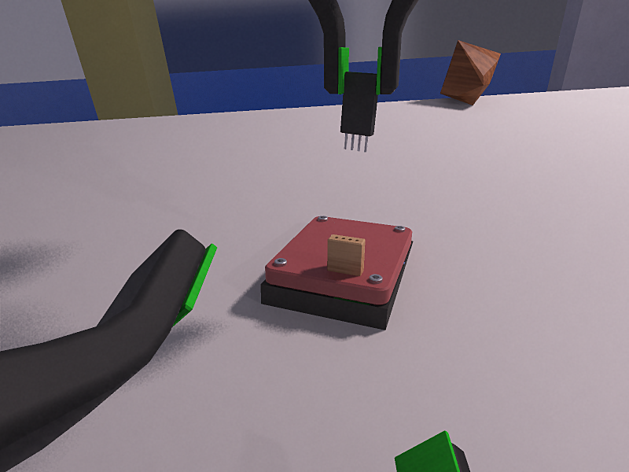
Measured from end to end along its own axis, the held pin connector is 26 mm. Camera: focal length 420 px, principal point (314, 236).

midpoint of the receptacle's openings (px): (346, 238)
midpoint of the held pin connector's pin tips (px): (355, 150)
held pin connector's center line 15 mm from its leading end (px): (359, 106)
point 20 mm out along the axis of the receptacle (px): (348, 184)
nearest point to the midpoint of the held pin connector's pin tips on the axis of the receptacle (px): (348, 157)
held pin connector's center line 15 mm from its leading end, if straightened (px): (356, 106)
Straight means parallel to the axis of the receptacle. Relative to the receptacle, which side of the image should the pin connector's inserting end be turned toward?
Right
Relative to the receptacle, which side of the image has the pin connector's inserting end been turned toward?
Left
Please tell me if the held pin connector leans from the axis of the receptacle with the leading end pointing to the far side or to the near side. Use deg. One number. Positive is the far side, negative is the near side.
-1
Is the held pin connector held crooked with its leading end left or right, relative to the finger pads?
left
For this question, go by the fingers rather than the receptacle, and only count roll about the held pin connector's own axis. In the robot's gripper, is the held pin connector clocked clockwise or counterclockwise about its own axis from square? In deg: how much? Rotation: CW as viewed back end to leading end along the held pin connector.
12 degrees clockwise
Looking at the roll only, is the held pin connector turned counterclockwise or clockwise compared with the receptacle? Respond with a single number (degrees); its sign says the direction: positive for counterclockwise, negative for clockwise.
-7
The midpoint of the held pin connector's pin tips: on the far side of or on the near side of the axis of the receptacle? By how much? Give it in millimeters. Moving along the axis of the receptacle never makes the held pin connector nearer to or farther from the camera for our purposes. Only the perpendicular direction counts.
11.4 mm to the far side
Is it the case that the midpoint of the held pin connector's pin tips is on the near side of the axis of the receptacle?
no
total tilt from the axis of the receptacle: 3 degrees
